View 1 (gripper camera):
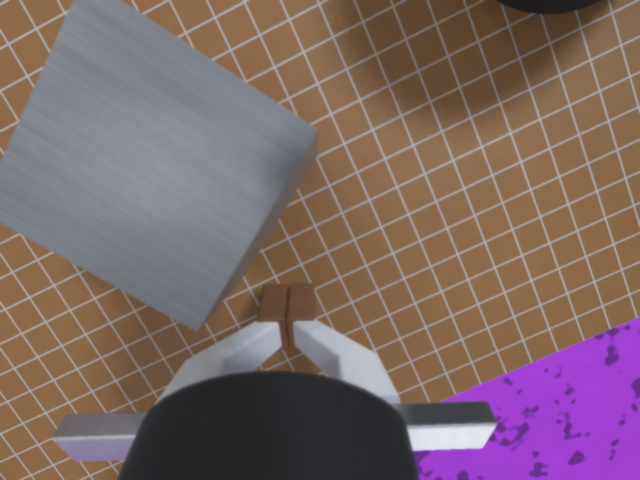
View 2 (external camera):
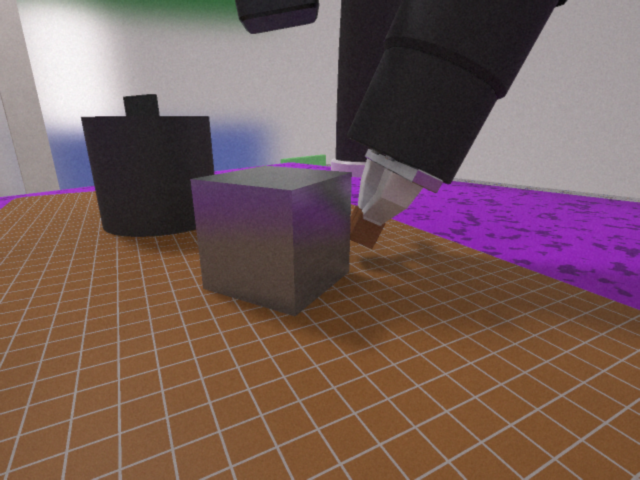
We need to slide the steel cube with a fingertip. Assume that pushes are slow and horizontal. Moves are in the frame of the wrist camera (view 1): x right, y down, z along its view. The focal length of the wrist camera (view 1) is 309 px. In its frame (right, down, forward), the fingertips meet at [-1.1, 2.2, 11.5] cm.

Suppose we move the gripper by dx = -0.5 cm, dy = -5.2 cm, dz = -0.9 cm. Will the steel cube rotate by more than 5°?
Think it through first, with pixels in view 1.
The push goes from [290, 298] to [274, 151].
In view 1, it goes mostly up.
The center of mass is at [194, 175]. Projected to the push's height, it's at [210, 177].
The push's line passes right of the center of mass.
Pushing up, right of the center of mass, turns it counterclockwise.
Answer: Yes
